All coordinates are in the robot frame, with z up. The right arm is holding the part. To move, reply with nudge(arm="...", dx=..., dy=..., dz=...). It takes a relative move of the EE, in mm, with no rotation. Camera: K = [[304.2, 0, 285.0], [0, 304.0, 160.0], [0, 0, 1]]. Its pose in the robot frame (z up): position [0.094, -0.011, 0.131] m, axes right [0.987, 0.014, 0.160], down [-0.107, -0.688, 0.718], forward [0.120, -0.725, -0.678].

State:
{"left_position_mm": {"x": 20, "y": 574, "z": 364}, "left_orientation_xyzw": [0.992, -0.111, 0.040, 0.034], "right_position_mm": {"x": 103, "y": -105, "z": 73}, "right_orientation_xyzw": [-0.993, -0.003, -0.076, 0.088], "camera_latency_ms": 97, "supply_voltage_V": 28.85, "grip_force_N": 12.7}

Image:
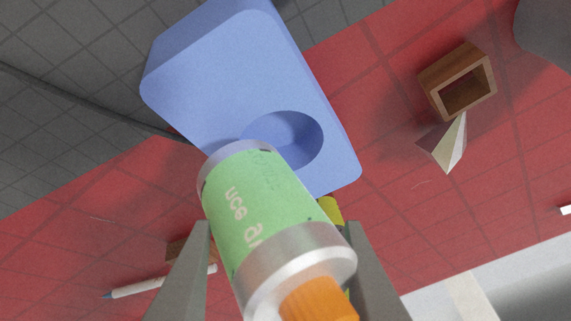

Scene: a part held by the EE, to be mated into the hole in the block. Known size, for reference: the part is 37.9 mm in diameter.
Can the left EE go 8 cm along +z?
nudge(arm="left", dx=0, dy=0, dz=80)
